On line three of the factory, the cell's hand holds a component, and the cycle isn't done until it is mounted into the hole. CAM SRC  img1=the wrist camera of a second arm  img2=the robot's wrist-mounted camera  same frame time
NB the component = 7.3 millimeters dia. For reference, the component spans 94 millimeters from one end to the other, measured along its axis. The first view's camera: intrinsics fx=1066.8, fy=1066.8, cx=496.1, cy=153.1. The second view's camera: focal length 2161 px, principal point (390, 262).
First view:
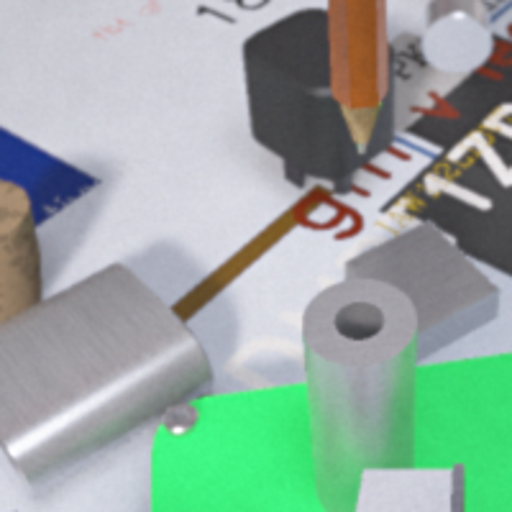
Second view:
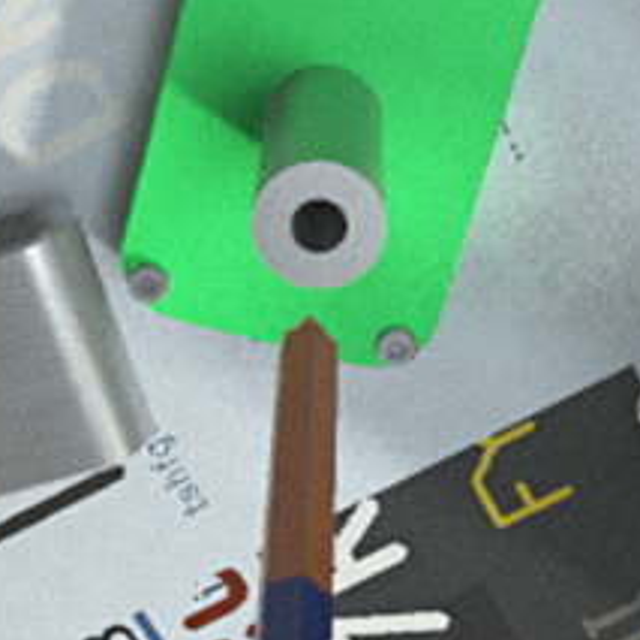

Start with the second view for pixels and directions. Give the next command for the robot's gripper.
Move the component 1 mm right and 1 mm away from the camera. Then guide it straight in.
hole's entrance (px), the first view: (359, 320)
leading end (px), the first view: (361, 152)
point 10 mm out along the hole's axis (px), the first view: (357, 276)
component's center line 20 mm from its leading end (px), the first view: (358, 30)
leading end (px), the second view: (309, 316)
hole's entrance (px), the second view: (318, 226)
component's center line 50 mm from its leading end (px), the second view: (299, 521)
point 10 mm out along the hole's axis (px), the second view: (317, 253)
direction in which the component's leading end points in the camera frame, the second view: [-0.01, -0.37, 0.93]
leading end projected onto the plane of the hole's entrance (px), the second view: (315, 216)
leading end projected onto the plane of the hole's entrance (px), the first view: (366, 315)
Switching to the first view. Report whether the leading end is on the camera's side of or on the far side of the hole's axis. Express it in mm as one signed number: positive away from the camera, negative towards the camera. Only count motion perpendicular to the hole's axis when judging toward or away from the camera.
1
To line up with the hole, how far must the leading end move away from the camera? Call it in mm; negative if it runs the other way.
-1
